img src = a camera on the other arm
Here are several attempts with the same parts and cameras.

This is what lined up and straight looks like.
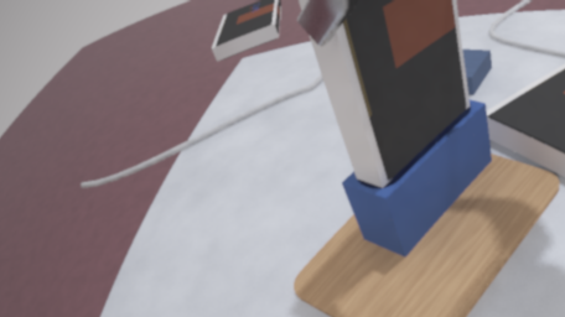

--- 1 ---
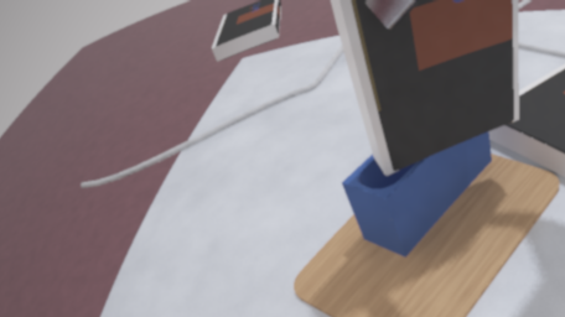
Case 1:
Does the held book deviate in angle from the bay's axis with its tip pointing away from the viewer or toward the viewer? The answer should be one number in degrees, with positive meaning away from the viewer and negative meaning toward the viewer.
5

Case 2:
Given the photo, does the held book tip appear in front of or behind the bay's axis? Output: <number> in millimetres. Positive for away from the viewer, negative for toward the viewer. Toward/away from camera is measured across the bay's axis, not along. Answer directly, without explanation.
-5.7

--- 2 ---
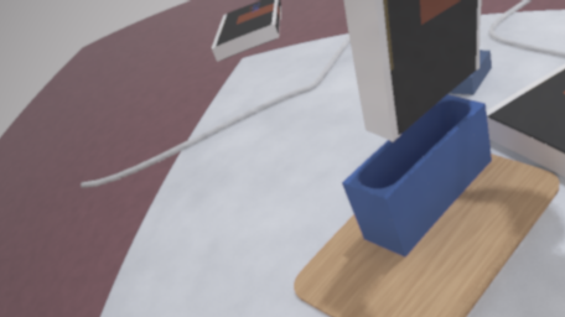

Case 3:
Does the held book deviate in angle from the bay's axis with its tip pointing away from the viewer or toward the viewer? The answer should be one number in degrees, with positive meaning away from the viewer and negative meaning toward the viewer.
6

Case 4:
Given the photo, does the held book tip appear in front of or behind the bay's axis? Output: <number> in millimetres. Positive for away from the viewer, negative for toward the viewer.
11.9
